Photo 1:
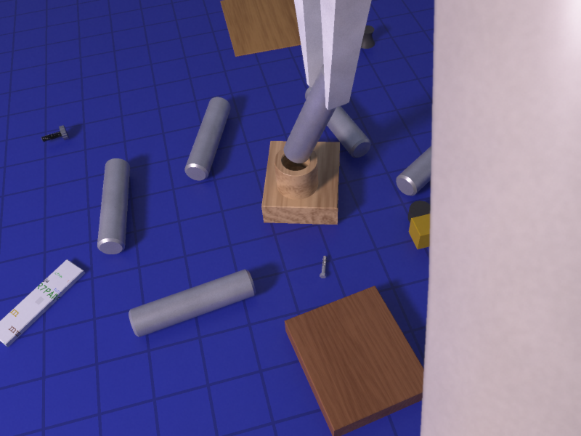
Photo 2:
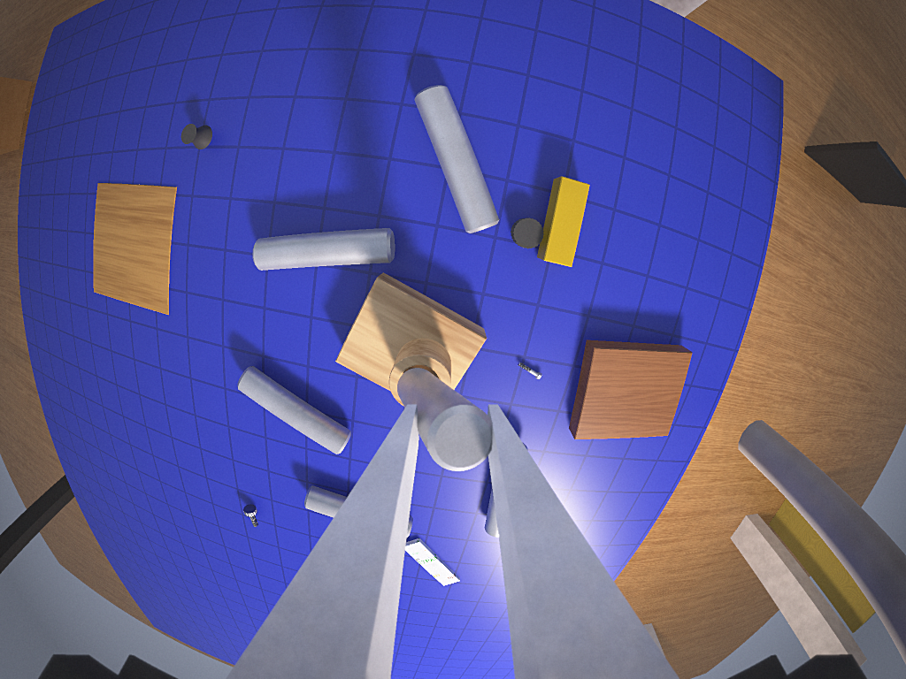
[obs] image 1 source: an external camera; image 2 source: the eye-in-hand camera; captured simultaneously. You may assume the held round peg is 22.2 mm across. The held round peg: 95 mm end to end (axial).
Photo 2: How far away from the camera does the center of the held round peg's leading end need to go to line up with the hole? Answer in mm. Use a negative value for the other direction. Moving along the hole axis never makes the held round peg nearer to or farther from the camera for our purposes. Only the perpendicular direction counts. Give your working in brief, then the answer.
Photo 2: leading end at (416, 387), hole at (419, 384)
Photo 1: leading end at (295, 153), hole at (296, 159)
Let g be the gap along the axis, d the offset away from photo 2's camera, and s the offset to the right in photo 2
s ≈ -1.5 mm
In photo 2 it looks 2.0 mm out along the axis: 0.43 g + 0.9 d + 0.01 s = 2.0
In photo 1 it looks 5.0 mm out along the axis: 0.69 g - 0.14 d - 0.71 s = 5.0
Solving: g = 5.6 mm, d = -0.4 mm
So: 0.4
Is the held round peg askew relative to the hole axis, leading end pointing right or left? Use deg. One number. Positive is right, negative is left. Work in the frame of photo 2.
-11
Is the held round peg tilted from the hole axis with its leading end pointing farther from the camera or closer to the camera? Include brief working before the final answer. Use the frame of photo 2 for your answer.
Leading end at (416, 387)
50 mm back along its center line: (434, 407)
If it were straight, that would be at (406, 436)
The difference has a component of 29.8 px closer to the camera
At about 1.97 px/mm, that's 29.8 / 1.97 = 15.1 mm
Its rear end leans asin(15.1 / 50) = 18° that way, so its leading end points farther from the camera
So: farther
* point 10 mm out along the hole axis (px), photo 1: (295, 151)
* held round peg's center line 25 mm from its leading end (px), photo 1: (305, 134)
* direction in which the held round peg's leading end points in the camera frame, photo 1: [-0.29, 0.50, 0.82]
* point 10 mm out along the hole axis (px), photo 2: (418, 392)
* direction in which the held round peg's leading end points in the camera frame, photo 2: [-0.25, -0.02, 0.97]
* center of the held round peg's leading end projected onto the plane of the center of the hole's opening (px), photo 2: (417, 382)
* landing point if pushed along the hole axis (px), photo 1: (296, 158)
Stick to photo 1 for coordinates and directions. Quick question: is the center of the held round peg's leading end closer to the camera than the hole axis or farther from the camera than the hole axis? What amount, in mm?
1.6 mm farther
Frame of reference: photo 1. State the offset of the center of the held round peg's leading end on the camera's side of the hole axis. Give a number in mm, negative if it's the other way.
-1.6
